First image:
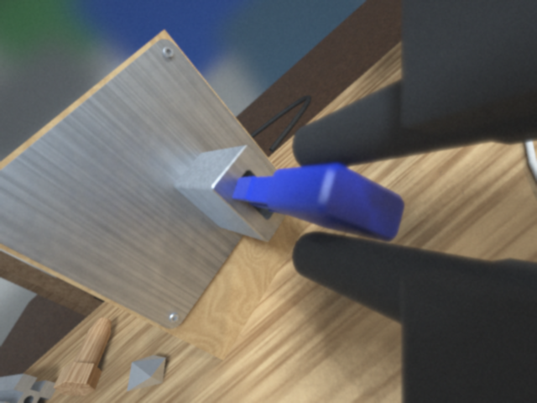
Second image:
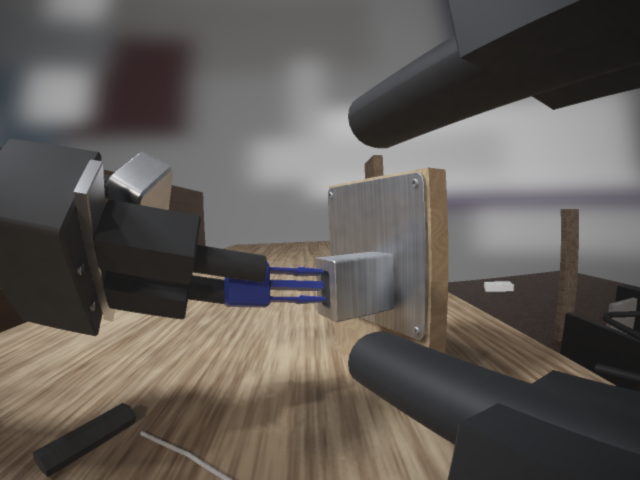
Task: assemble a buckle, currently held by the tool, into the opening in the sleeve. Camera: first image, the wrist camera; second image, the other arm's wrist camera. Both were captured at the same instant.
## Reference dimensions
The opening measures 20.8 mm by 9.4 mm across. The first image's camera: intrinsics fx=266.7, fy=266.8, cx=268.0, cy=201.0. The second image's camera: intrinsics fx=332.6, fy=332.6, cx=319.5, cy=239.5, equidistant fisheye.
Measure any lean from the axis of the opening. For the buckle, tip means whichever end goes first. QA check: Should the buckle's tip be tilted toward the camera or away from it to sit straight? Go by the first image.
The tip should be tilted 10° toward the camera.

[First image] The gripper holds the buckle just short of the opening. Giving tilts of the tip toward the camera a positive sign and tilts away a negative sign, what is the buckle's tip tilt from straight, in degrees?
-10°

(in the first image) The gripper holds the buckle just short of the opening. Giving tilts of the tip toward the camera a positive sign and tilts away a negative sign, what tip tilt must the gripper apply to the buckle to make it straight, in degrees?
+10°

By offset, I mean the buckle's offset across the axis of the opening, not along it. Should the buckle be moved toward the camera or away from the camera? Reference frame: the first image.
away from the camera

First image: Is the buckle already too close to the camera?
Yes

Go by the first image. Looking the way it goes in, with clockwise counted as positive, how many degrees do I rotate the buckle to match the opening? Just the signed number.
+23

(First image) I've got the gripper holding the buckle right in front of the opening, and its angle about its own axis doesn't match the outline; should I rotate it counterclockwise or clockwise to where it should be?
Rotate it 23° clockwise.

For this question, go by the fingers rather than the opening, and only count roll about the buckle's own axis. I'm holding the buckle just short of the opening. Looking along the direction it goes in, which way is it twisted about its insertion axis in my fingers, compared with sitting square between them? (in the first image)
Clockwise

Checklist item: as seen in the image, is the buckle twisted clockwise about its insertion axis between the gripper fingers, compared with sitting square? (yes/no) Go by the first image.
Yes
